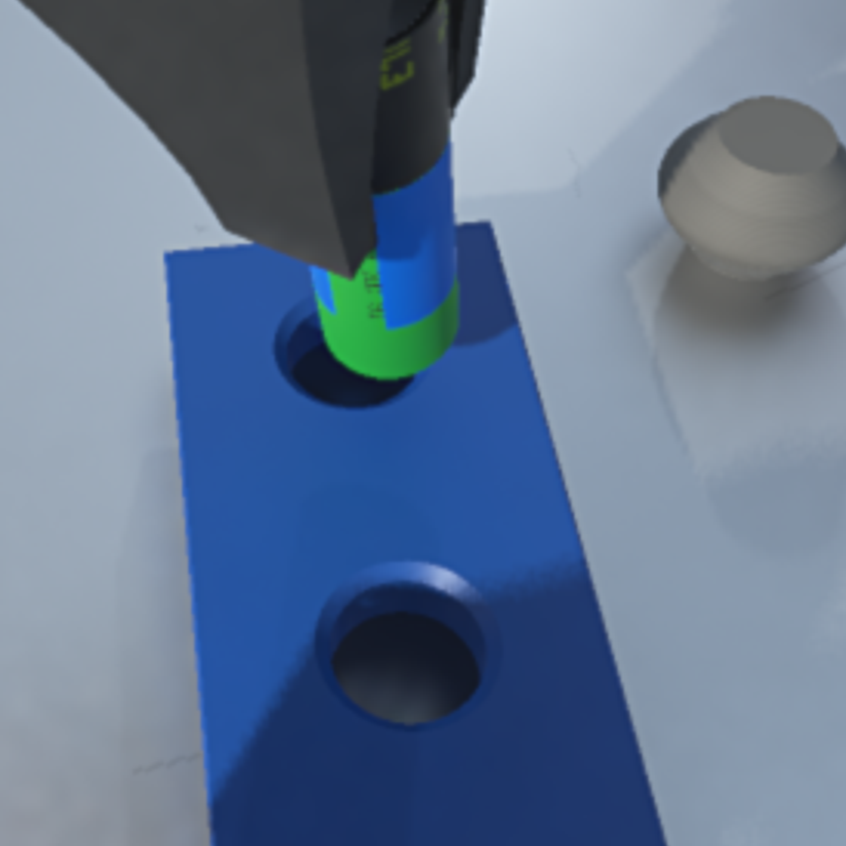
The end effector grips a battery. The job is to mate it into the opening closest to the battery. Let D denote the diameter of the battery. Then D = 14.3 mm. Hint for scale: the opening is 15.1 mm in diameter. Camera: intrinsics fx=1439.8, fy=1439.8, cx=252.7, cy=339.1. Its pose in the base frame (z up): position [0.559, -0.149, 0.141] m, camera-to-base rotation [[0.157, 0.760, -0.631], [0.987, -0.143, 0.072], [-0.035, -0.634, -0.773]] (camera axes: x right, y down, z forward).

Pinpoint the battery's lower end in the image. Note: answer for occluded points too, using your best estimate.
[390, 320]
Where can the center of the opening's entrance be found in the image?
[353, 345]
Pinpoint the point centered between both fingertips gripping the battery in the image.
[352, 160]
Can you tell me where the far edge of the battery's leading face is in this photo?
[391, 262]
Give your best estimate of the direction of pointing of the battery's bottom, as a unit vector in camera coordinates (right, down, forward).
[0.14, 0.50, 0.86]
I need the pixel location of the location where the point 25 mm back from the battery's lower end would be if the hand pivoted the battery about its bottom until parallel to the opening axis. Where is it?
[401, 144]
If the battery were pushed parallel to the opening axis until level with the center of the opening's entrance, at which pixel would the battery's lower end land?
[387, 370]
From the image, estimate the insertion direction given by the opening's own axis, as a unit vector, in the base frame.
[0.00, 0.00, -1.00]
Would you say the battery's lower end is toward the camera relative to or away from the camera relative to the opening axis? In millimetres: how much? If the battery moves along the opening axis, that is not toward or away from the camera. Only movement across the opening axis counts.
Toward, 3 mm
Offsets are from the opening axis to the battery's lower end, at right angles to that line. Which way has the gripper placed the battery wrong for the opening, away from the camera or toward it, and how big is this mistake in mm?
Toward the camera, 3 mm.
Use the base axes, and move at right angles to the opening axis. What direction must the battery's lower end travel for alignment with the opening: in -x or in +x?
-x
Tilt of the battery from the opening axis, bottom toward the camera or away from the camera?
Away
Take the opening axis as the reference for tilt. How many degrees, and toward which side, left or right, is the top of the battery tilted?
5.5 degrees, left
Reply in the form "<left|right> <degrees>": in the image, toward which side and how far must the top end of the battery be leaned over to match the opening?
right 5.5
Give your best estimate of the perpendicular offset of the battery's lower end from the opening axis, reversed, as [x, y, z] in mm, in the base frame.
[-4.1, -3.0, 0.0]
